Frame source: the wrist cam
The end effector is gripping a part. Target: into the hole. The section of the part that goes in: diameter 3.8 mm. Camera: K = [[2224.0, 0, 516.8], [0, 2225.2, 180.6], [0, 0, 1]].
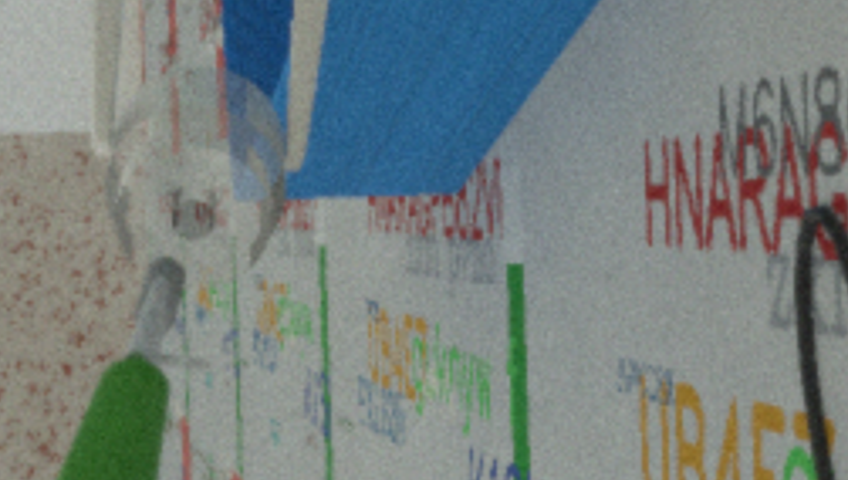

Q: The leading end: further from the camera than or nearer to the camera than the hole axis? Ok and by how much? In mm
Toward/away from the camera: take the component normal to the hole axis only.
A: 1 mm further

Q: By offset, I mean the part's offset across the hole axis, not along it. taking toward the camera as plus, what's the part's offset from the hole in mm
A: -1 mm

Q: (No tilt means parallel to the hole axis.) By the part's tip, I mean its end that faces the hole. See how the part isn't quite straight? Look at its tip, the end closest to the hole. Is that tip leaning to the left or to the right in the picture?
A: Right

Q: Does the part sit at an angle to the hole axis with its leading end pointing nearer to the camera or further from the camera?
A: Nearer
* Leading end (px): [166, 274]
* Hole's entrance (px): [193, 219]
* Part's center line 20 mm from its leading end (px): [138, 374]
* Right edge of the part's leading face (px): [186, 276]
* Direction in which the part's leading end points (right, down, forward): [-0.02, -0.39, 0.92]
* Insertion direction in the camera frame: [-0.11, -0.34, 0.94]
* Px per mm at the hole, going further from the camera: 9.4
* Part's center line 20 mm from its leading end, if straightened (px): [157, 362]
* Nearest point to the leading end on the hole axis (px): [190, 262]
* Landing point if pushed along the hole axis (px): [170, 230]
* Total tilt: 6°
